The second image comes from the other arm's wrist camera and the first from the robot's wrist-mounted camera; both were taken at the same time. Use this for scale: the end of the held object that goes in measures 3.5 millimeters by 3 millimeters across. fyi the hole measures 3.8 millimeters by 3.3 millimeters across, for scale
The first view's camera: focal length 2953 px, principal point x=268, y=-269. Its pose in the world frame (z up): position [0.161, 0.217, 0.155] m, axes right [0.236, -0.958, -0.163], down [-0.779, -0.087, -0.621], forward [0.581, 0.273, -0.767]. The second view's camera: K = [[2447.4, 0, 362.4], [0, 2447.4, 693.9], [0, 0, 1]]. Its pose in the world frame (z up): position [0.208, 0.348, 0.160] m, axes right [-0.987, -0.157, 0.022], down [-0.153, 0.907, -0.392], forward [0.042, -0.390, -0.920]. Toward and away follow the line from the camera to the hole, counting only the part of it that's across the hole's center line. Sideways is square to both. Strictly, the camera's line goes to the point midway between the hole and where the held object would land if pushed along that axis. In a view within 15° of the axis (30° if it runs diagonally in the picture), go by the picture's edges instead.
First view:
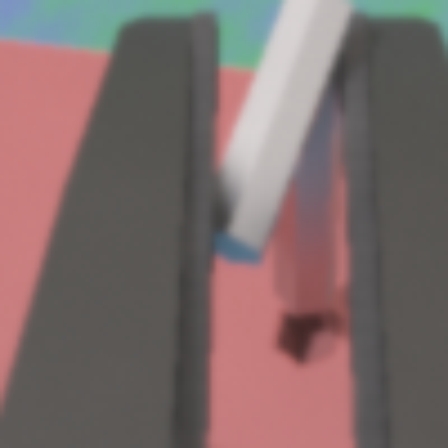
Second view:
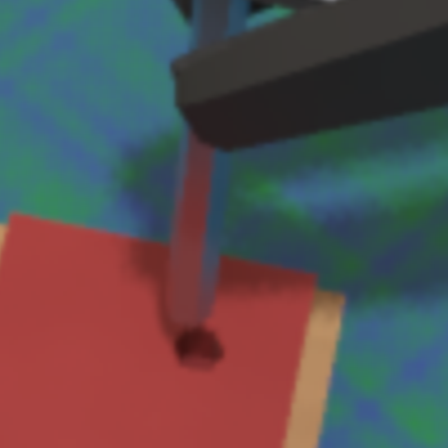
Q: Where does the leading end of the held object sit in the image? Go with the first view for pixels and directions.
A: x=305, y=288
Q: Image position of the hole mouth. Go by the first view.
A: x=307, y=332
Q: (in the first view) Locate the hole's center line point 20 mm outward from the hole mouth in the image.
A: x=237, y=185
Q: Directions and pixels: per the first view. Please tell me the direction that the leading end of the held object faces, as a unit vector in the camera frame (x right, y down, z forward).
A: [0.00, 0.53, 0.85]
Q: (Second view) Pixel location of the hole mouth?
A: x=198, y=347
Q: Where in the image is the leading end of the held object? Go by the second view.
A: x=188, y=310
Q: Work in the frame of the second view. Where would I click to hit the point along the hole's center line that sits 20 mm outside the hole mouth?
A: x=216, y=191
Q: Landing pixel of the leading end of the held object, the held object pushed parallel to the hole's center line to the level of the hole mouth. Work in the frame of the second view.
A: x=185, y=339
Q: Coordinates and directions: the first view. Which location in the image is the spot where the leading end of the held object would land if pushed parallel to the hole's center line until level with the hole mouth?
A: x=318, y=316
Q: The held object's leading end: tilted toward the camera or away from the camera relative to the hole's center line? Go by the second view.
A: Toward
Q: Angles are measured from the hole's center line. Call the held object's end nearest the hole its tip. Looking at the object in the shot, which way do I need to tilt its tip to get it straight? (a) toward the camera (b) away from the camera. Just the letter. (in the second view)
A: b
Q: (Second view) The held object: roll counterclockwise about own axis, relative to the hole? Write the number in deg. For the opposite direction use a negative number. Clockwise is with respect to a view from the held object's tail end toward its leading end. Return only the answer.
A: -7
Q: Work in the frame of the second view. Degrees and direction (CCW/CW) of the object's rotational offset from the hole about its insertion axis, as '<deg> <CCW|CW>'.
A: 7 CW
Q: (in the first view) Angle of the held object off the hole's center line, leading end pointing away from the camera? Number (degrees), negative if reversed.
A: 5
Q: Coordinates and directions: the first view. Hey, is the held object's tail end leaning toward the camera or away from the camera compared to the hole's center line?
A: Toward
